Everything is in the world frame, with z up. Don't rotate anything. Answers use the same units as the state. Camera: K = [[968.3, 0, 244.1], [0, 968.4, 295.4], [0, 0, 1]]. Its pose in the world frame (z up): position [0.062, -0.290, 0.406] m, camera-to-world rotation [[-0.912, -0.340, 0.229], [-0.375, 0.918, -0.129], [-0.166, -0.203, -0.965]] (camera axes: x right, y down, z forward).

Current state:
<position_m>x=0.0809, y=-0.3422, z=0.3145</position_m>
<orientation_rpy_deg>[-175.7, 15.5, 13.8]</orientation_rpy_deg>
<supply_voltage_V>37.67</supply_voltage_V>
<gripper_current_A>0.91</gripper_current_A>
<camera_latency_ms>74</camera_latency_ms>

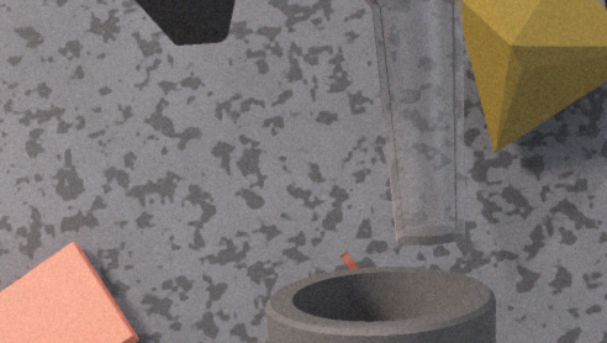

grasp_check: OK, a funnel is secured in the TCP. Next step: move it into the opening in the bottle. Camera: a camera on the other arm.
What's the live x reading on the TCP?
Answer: 0.0809
